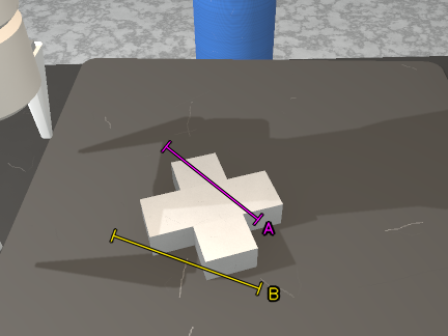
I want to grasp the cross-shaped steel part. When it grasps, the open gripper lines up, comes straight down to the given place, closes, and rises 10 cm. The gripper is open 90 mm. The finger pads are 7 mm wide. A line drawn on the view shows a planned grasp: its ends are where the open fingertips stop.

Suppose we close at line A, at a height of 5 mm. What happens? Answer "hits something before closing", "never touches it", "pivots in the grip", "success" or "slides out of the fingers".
hits something before closing
